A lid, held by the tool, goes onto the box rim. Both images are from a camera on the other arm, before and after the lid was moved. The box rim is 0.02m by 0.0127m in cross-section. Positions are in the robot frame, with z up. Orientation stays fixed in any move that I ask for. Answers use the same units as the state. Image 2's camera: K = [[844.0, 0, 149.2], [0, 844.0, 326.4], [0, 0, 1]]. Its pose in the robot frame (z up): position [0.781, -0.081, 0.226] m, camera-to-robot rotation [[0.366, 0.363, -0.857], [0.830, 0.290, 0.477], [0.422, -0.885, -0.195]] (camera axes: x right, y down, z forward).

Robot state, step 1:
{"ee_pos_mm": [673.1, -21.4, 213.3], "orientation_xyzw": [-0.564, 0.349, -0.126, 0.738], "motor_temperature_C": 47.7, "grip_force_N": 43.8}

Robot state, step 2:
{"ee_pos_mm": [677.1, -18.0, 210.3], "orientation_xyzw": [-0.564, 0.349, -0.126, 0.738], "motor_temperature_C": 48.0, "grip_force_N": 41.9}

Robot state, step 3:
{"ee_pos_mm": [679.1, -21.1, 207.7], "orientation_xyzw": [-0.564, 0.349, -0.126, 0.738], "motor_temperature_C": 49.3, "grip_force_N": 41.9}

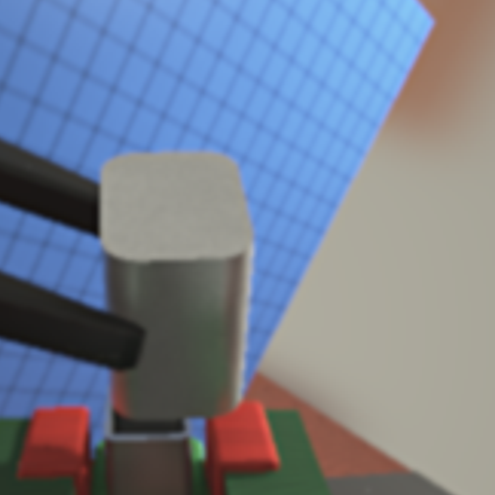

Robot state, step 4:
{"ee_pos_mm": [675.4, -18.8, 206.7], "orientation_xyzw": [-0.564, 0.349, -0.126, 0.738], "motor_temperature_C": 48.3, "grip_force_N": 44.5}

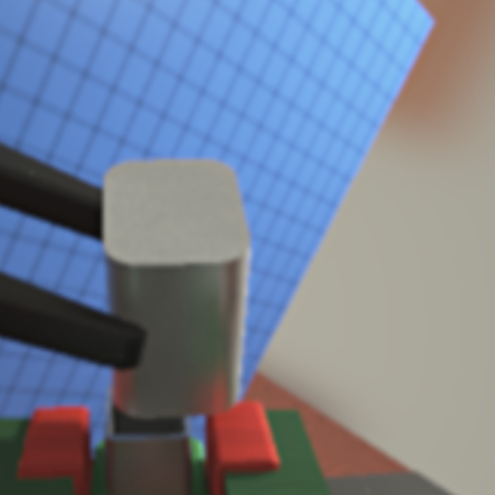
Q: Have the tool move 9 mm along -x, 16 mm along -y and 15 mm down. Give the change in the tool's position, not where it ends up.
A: [-9.0, -16.0, -15.0]
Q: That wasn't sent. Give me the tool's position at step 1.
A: [673.1, -21.4, 213.3]
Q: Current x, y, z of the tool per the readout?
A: [675.4, -18.8, 206.7]
